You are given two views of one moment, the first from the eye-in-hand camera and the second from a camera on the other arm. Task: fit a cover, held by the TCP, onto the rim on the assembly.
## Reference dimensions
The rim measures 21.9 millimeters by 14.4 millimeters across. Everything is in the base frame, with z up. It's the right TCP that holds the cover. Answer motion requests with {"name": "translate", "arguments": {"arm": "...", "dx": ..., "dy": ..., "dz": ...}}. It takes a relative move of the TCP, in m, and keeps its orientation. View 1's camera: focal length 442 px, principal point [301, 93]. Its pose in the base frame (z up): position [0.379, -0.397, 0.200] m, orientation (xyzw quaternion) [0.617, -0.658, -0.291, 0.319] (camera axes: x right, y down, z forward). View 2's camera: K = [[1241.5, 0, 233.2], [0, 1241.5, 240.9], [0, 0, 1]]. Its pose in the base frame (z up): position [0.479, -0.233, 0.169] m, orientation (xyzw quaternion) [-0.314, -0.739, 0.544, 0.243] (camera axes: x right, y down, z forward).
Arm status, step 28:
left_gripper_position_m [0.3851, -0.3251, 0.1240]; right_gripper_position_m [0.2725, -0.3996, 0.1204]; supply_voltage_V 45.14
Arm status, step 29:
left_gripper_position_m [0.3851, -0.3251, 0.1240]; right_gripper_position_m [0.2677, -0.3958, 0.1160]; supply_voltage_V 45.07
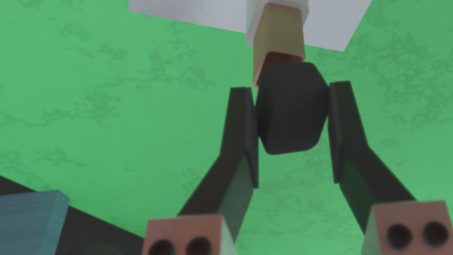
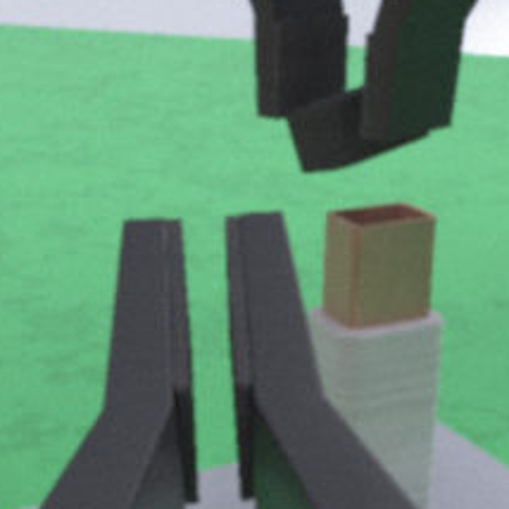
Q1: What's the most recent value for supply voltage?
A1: 45.07 V
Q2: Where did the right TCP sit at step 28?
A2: [0.2725, -0.3996, 0.1204]
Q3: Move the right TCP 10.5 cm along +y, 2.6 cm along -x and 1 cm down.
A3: {"name": "translate", "arguments": {"arm": "right", "dx": -0.0260, "dy": 0.1050, "dz": -0.0100}}
